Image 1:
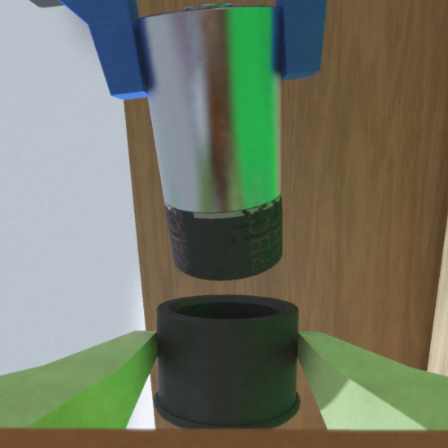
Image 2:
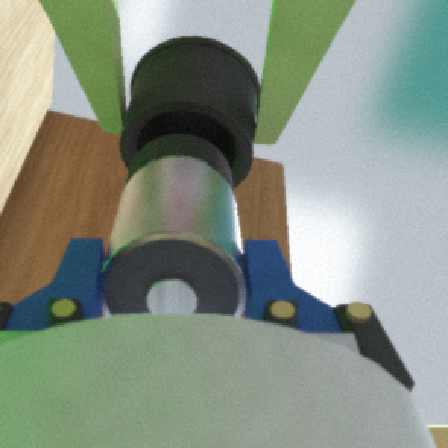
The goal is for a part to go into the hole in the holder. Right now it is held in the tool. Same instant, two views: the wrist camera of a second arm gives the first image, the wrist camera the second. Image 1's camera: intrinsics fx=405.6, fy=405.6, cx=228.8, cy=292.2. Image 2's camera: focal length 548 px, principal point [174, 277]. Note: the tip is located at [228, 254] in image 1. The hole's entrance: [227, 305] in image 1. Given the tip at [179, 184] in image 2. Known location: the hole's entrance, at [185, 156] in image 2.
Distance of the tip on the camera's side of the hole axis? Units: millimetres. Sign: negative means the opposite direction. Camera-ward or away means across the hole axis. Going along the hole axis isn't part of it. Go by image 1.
4

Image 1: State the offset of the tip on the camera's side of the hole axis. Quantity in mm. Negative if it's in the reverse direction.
4

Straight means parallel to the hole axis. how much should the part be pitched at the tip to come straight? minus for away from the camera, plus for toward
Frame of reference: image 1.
+22°
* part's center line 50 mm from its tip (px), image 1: [212, 68]
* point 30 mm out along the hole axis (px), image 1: [228, 210]
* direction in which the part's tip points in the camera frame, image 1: [0.07, 0.85, 0.52]
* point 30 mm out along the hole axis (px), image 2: [174, 224]
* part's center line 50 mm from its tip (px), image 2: [173, 271]
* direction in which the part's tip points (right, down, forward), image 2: [0.03, -0.55, 0.83]
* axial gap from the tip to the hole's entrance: 17 mm
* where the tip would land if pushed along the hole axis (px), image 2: [185, 147]
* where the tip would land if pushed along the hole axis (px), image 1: [227, 308]

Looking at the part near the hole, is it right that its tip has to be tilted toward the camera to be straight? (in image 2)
Yes

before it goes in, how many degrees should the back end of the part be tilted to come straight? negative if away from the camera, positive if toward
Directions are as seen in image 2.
-23°
